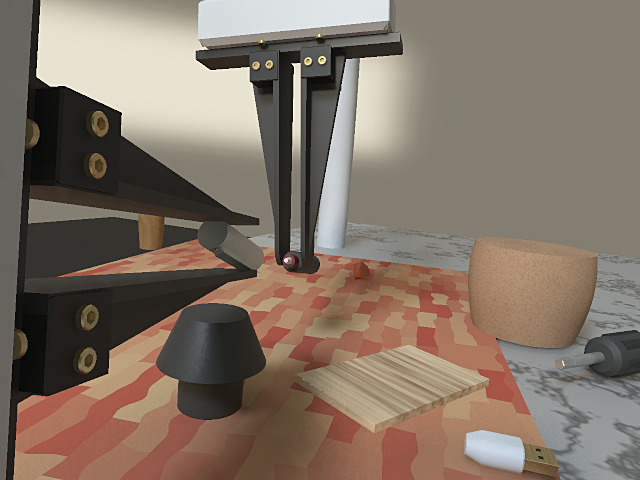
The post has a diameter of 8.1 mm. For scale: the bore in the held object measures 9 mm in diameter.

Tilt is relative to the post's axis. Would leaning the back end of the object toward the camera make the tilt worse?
No
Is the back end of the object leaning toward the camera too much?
No
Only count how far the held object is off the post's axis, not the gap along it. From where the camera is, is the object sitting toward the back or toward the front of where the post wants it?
front
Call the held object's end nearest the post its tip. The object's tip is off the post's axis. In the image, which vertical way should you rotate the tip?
Up
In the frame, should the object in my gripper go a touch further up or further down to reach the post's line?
up
